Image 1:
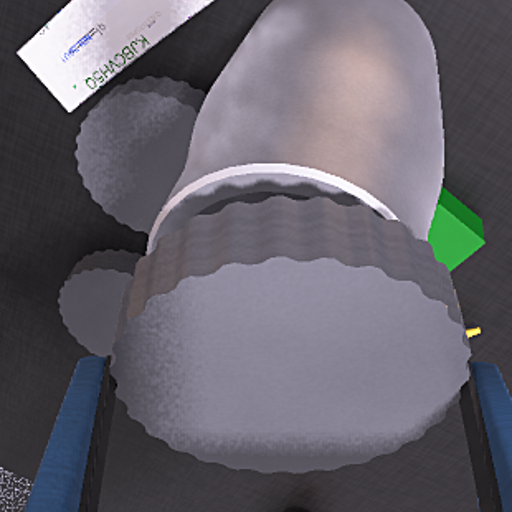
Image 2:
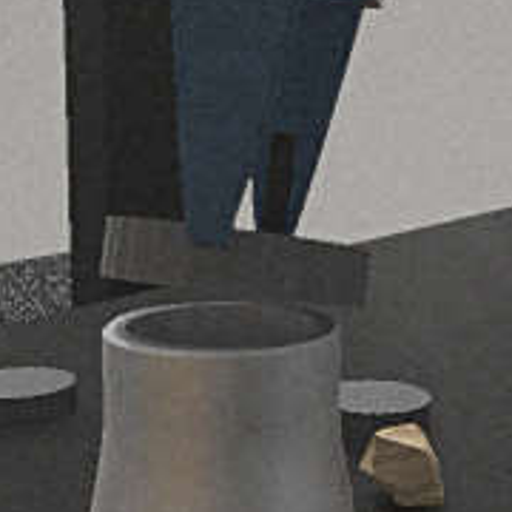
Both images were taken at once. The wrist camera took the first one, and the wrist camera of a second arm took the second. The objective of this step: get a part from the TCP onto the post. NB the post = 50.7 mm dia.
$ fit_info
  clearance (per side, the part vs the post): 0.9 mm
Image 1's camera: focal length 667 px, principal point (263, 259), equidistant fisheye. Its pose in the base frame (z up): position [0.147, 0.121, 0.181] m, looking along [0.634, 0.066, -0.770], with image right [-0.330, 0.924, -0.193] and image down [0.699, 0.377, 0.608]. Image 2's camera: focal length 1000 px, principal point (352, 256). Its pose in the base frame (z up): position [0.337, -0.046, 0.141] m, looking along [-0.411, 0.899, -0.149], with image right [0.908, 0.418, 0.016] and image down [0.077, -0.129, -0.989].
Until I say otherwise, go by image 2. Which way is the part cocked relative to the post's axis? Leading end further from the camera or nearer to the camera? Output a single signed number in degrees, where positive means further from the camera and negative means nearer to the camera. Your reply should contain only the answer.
-9
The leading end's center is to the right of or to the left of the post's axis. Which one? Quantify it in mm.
right, 2 mm
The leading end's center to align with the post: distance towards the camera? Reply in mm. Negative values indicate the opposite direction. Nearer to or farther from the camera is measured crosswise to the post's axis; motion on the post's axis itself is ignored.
+2
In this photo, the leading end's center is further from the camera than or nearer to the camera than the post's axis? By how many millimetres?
further, 2 mm
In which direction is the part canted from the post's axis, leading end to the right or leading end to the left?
left
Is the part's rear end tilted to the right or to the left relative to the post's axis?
right
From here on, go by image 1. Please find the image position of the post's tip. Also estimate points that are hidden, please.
(282, 292)
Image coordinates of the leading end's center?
(289, 328)
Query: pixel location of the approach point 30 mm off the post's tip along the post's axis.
(245, 427)
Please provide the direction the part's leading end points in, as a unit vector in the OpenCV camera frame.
[0.01, -0.69, 0.72]
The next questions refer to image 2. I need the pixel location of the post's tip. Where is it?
(223, 323)
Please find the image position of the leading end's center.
(234, 291)
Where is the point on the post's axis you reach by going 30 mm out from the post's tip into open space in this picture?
(222, 184)
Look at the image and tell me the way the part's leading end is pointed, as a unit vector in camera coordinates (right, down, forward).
[-0.12, 0.99, -0.03]
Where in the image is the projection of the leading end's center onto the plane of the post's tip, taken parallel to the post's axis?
(234, 321)
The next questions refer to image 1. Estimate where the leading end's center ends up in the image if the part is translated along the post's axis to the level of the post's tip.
(295, 302)
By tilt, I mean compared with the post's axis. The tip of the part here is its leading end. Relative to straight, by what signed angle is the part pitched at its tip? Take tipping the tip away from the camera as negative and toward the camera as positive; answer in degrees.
+4°
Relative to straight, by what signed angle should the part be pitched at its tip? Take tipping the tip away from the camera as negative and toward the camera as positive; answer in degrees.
-4°
